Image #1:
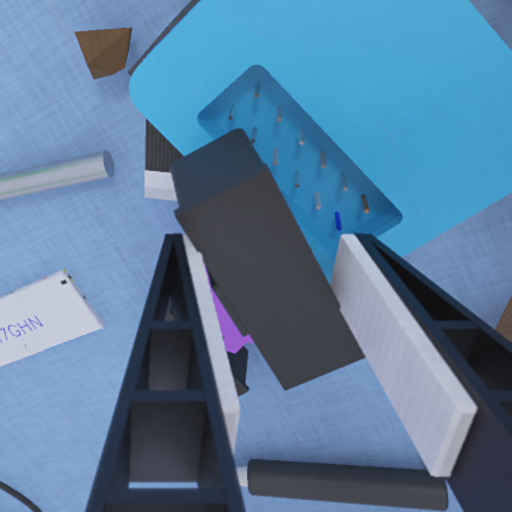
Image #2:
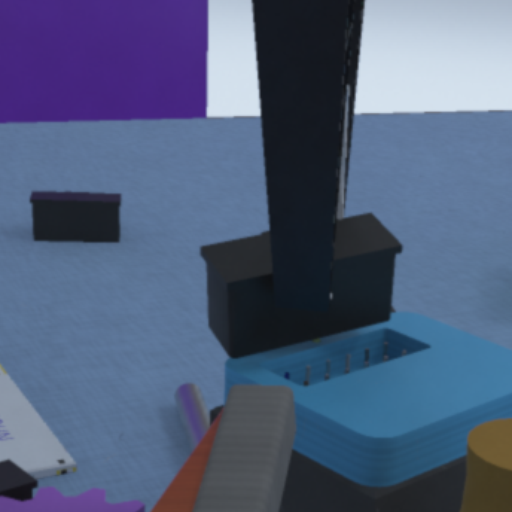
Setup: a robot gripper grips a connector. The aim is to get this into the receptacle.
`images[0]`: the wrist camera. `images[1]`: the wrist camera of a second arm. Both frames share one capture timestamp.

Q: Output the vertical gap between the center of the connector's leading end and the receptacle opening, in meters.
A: 0.0040
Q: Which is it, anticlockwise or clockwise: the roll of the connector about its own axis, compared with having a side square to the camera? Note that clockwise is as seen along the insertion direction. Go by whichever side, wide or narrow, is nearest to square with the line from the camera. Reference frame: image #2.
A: Anticlockwise
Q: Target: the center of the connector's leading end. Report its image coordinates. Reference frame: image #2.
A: (300, 322)
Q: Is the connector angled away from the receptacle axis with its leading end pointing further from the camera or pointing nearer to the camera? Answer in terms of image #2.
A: Further
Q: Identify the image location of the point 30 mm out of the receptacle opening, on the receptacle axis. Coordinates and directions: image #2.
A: (356, 223)
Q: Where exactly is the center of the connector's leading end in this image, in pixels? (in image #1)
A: (251, 228)
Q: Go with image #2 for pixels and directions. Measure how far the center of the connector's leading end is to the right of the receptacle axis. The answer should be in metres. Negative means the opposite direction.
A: -0.0108
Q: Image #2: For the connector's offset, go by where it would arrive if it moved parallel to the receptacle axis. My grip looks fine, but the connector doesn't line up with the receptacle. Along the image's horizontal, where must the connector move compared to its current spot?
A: To the right of it.
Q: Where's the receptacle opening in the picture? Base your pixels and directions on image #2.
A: (348, 355)
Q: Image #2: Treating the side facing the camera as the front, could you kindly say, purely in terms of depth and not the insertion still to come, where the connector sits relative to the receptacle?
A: Behind it
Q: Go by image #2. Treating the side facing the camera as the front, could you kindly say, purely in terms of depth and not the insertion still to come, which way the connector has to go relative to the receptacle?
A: Toward the front
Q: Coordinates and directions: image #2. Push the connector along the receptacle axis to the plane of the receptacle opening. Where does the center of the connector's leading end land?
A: (300, 339)
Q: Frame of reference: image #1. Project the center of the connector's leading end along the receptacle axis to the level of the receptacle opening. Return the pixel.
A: (252, 218)
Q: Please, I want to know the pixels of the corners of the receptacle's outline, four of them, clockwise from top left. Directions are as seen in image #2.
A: (255, 364), (386, 327), (433, 346), (303, 387)
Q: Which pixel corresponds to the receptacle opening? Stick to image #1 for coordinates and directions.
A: (299, 168)
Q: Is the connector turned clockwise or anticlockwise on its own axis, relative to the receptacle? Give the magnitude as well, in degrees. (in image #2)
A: 16.7° clockwise
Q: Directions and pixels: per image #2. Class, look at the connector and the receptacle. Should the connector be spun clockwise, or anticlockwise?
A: anticlockwise
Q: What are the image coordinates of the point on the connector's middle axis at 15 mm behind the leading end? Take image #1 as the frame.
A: (270, 273)
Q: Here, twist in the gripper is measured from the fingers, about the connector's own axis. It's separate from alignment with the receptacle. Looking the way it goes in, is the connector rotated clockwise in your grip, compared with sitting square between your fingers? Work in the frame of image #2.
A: No
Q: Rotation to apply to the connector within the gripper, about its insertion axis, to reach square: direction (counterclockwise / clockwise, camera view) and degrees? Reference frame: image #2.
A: clockwise, 31.2°
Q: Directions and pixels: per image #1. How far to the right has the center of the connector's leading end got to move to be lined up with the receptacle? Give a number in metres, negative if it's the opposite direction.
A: 0.0080
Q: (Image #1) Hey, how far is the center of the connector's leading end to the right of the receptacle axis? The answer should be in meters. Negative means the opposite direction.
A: -0.0080
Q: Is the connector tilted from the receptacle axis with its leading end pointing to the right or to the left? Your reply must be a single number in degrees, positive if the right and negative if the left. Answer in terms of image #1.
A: -14.9
